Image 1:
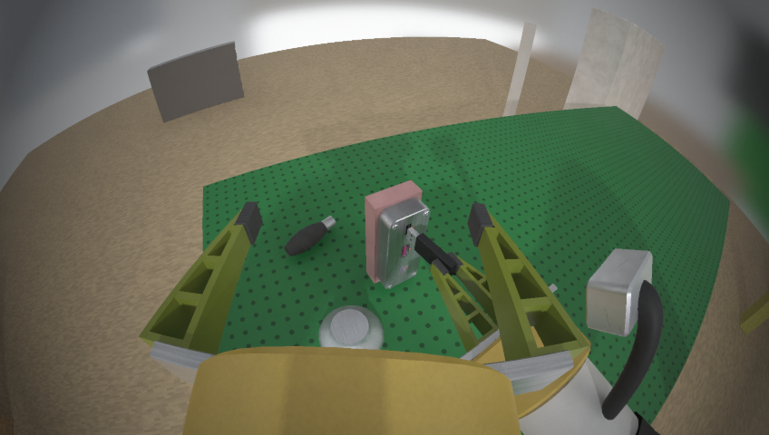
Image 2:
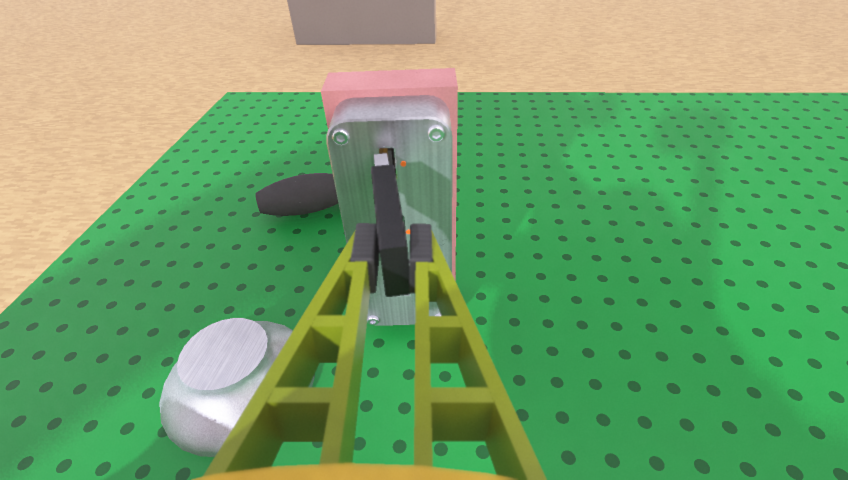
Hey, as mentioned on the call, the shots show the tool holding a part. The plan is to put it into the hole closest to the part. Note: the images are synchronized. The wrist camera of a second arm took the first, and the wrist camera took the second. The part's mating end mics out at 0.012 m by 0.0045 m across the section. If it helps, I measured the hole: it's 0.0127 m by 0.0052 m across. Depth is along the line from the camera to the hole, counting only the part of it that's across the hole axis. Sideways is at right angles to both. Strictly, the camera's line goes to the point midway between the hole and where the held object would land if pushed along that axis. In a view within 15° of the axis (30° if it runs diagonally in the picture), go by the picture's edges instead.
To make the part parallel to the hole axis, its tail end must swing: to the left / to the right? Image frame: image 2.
Left

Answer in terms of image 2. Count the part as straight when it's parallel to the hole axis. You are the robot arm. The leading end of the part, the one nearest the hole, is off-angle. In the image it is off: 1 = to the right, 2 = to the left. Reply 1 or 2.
2

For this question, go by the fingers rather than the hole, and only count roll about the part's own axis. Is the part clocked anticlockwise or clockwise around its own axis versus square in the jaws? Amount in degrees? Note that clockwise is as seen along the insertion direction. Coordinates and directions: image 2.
Anticlockwise, 2.8°

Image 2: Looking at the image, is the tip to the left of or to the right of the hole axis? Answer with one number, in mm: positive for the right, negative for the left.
-1.8

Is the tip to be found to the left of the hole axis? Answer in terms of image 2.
Yes

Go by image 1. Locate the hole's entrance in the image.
(408, 229)

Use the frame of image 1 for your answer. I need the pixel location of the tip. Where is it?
(408, 232)

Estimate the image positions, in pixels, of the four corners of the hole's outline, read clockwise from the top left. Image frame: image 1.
(406, 225), (411, 223), (410, 233), (405, 235)

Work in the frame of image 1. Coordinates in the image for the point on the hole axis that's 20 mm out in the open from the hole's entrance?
(422, 245)

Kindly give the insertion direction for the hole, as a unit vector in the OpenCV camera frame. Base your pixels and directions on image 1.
[-0.52, -0.63, 0.58]

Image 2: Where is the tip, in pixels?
(382, 169)

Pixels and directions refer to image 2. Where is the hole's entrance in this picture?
(387, 164)

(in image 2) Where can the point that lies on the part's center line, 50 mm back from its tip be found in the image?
(395, 270)

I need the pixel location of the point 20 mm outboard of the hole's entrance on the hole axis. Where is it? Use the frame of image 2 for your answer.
(384, 197)

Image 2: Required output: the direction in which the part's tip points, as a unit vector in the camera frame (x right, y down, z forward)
[-0.15, -0.66, 0.74]

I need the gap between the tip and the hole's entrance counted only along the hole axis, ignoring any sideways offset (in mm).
3.2 mm

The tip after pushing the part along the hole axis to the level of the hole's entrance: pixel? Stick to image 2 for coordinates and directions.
(382, 164)

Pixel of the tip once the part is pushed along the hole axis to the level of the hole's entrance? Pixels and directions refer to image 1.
(406, 230)

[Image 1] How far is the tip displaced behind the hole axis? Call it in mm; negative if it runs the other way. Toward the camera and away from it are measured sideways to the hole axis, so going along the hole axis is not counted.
-1.0

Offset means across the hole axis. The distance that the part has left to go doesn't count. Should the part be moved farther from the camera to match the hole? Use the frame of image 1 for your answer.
Yes

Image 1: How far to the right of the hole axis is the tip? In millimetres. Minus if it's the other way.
-1.6

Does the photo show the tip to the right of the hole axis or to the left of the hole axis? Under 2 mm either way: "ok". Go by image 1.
ok
